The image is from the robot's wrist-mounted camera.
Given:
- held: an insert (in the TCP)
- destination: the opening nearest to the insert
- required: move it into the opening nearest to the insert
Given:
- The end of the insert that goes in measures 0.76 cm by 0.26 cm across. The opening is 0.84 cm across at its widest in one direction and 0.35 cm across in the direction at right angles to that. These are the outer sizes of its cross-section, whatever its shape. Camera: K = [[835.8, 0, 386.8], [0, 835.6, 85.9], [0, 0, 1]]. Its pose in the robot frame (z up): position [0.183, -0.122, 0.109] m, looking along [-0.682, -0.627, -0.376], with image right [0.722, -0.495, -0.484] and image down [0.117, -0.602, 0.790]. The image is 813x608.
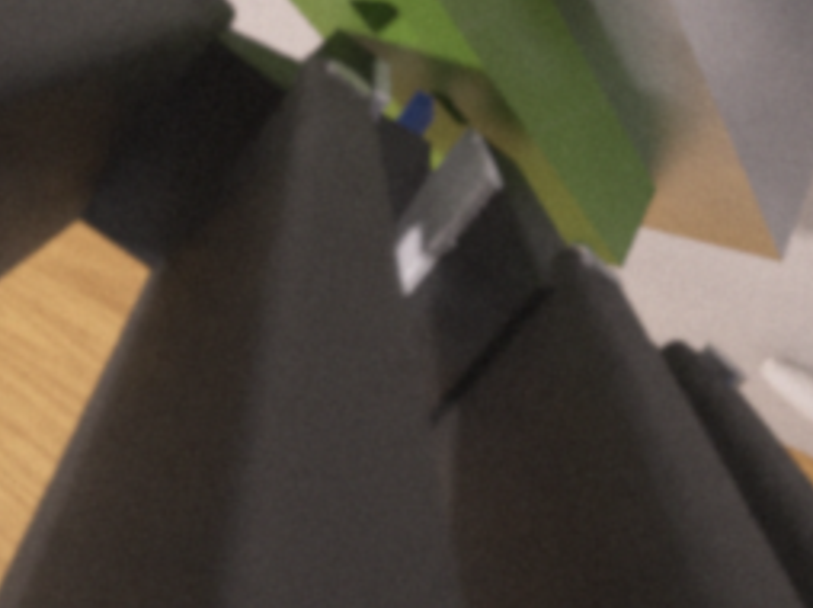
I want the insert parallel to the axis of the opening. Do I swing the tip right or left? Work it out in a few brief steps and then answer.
Tip at [426, 104]
10 mm back along its center line: [387, 157]
If it were straight, that would be at [393, 160]
The difference has a component of 6.7 px left
At about 7.06 px/mm, that's 6.7 / 7.06 = 0.9 mm
Its tail end leans asin(0.9 / 10) = 5° that way, so its tip points right
Answer: Left
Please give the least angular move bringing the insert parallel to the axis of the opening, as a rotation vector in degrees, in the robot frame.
[2, 6, 0]
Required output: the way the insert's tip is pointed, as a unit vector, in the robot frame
[0.10, -0.03, -0.99]
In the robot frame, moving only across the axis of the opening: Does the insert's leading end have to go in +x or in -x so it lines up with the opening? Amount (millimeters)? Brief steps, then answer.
Move right ≈ 3.5 mm, along [0.73, -0.69, 0.00]
Move away from the camera ≈ 0.8 mm, along [-0.69, -0.73, 0.00]
x: 3.5 × 0.73 + 0.8 × -0.69 = 2.0 mm
Answer: 2.0 mm +x
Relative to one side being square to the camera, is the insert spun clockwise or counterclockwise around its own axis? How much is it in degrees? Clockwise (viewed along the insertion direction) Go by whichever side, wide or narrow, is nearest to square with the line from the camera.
Unclear from this view: somewhere between 1 degree counterclockwise and 30 degrees counterclockwise. A closer look or another angle would help.
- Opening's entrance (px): [451, 108]
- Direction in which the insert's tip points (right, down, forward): [0.57, -0.76, 0.32]
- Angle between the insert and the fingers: 62 degrees
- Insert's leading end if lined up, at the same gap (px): [446, 117]
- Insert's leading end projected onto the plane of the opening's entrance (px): [431, 95]
